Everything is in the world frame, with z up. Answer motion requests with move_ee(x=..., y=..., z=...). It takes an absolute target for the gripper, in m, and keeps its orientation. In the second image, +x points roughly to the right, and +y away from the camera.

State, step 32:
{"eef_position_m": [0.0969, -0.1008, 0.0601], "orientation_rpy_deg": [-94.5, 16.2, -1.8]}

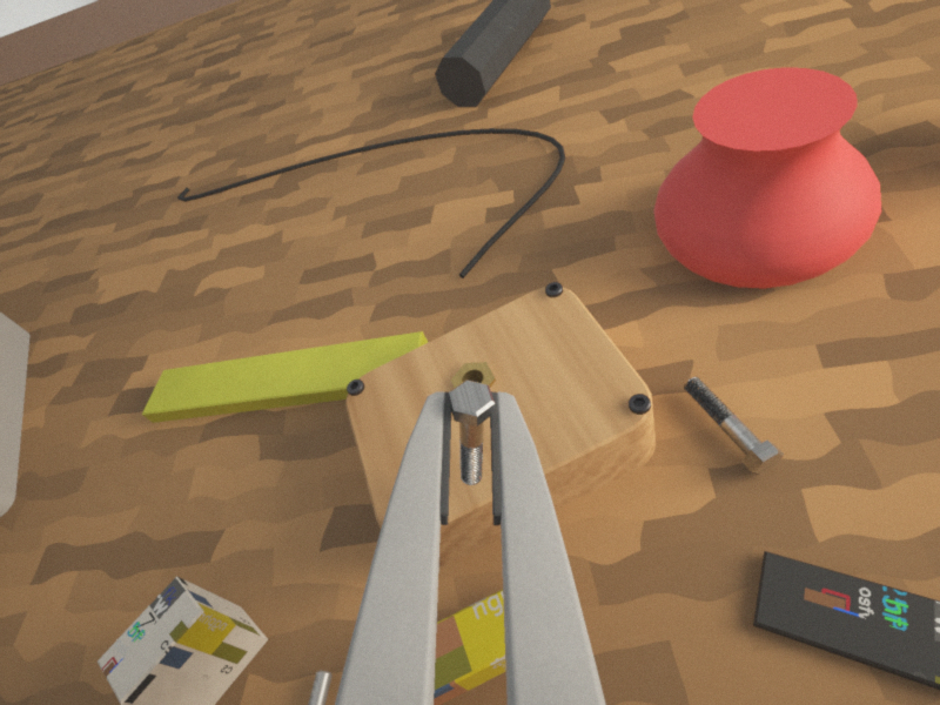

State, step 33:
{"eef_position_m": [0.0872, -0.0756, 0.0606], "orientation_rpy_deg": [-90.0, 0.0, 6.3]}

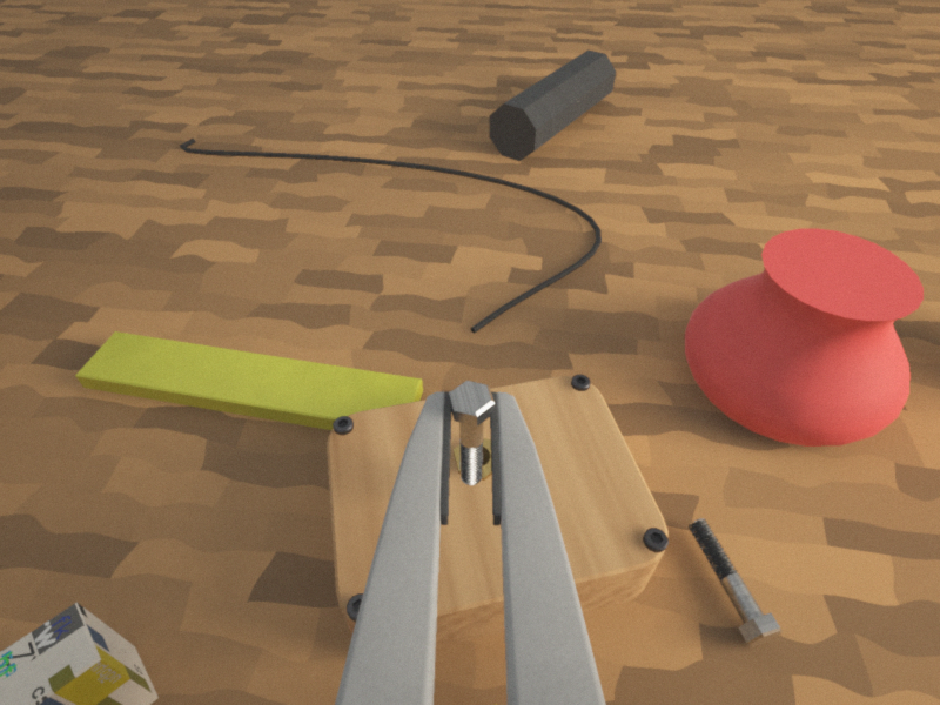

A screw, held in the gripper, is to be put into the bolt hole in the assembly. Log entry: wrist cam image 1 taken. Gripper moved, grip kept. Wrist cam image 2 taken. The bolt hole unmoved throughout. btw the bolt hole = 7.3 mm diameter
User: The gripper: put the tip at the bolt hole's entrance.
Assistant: move_ee(x=0.0879, y=-0.0646, z=0.0538)
